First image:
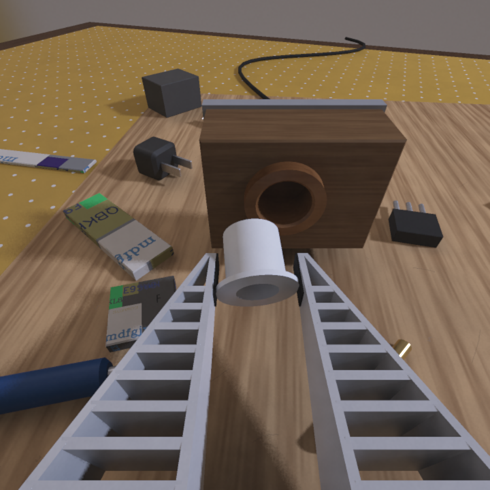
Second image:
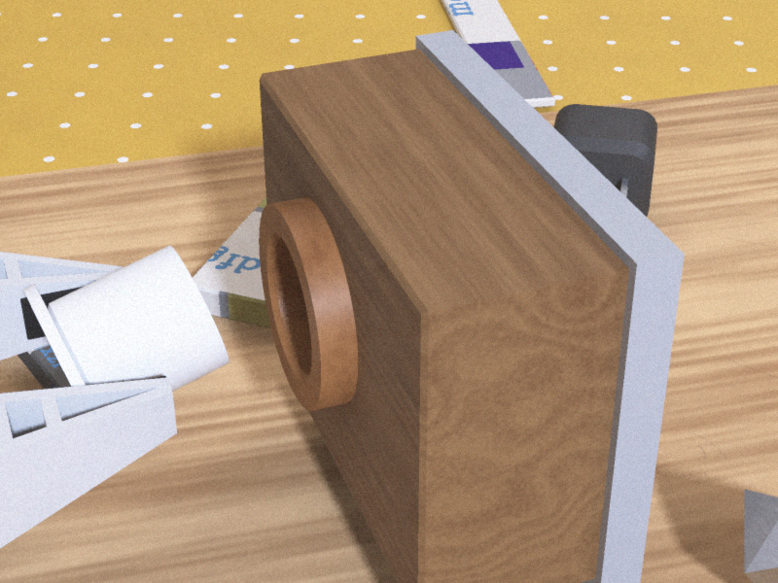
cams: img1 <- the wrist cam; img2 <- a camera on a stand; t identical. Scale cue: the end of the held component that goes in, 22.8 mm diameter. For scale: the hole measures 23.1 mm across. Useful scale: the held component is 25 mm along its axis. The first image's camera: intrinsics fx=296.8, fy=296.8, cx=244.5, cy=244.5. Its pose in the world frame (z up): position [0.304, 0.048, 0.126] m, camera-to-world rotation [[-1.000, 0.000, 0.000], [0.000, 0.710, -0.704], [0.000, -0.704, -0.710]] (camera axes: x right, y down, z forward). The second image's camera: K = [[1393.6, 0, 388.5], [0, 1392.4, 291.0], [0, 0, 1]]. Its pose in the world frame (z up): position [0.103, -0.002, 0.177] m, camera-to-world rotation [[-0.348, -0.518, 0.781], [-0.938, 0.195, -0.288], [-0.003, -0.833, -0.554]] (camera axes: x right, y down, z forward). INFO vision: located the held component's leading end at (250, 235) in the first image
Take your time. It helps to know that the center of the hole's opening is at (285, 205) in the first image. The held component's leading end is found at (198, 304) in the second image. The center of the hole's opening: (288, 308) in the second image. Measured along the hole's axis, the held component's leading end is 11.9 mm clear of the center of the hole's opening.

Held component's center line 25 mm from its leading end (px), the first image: (257, 292)
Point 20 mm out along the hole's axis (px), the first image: (290, 238)
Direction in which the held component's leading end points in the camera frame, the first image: [-0.09, -0.86, 0.50]
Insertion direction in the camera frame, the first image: [0.00, -0.71, 0.70]
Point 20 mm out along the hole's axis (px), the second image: (169, 332)
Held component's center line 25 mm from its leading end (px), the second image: (65, 370)
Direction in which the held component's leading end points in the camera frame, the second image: [0.87, -0.44, 0.21]
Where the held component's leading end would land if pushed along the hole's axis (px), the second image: (265, 291)
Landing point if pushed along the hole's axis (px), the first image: (250, 216)
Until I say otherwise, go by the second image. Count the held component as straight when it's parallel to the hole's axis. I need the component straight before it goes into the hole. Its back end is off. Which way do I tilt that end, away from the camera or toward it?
Toward the camera.
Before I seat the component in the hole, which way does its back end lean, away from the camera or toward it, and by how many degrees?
Away from the camera, by 4 degrees.
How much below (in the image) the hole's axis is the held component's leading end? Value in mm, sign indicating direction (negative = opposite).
-4
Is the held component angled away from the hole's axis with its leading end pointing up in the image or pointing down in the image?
Up
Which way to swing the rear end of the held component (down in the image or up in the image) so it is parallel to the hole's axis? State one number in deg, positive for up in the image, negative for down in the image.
15
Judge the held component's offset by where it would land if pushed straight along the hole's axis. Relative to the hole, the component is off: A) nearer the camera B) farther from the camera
B
